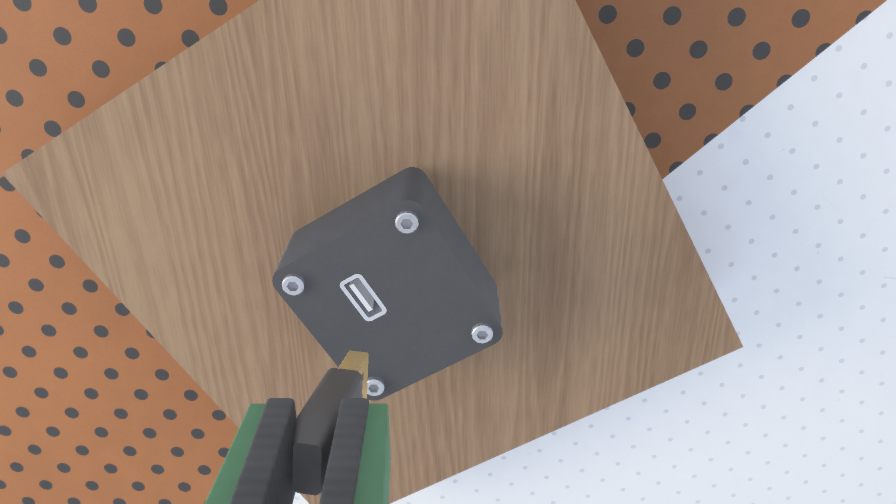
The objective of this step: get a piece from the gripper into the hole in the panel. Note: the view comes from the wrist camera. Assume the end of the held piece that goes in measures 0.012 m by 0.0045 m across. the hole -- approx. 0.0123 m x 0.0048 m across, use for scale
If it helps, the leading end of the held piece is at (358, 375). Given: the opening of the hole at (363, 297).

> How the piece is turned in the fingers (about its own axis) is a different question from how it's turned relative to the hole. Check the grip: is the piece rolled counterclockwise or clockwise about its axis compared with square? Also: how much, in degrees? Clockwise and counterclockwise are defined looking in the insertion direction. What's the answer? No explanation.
Clockwise, 3.9°
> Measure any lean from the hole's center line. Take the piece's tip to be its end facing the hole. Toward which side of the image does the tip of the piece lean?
Right
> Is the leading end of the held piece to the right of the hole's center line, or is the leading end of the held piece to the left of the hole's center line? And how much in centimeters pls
Right, 0.25 cm
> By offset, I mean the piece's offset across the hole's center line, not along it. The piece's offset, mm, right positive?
2.5 mm
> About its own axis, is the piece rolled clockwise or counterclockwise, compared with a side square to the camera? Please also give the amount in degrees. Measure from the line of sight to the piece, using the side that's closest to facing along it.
Counterclockwise, 24.1°
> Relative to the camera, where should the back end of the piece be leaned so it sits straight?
Away from the camera
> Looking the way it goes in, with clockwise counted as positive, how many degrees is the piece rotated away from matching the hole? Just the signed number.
+33.9
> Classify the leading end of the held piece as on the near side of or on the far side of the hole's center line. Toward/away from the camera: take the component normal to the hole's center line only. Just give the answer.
Near side
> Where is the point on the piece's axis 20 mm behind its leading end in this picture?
(333, 420)
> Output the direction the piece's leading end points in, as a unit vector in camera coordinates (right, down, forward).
[0.12, -0.27, 0.96]
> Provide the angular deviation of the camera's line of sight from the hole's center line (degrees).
31.1°
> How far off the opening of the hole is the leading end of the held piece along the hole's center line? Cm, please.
3.94 cm
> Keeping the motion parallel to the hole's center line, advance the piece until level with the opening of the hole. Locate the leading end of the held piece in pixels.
(374, 288)
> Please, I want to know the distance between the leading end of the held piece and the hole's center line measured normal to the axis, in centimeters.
0.45 cm
